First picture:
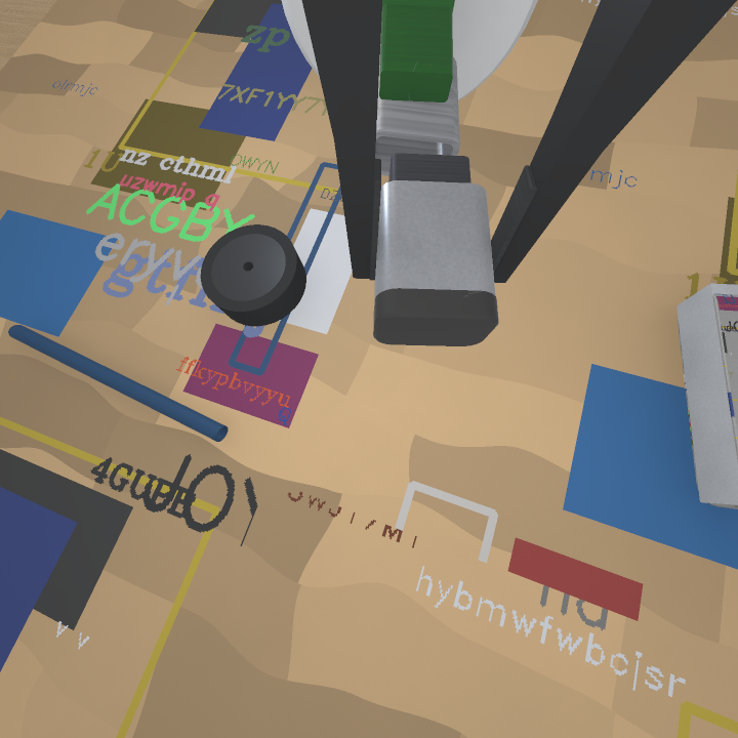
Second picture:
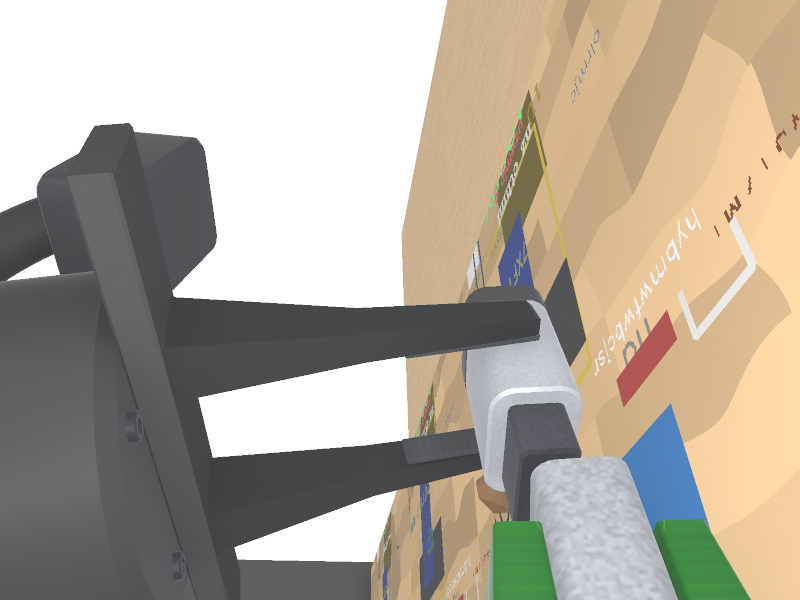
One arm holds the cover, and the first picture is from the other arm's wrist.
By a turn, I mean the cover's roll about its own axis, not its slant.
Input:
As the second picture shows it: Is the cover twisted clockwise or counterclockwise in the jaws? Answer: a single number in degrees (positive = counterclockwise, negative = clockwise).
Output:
5

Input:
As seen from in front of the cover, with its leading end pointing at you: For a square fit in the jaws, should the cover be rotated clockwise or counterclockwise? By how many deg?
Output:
5 deg counterclockwise
